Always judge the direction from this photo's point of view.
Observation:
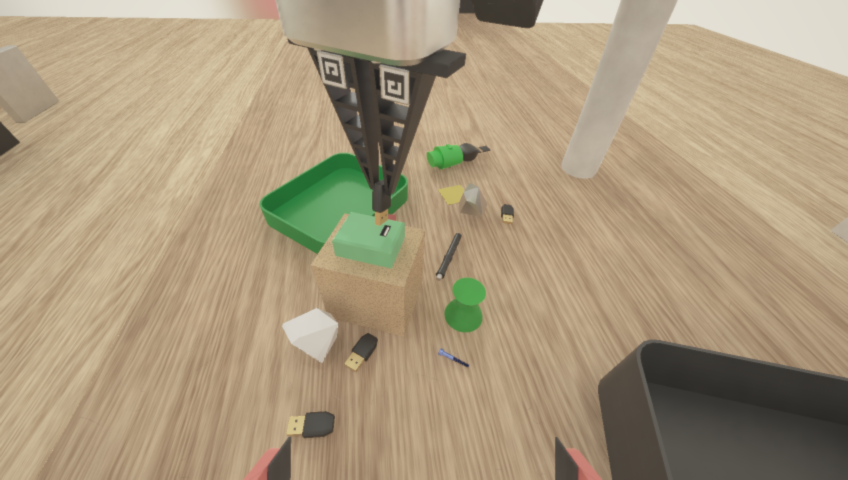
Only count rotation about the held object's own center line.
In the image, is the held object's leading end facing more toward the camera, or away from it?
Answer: Away
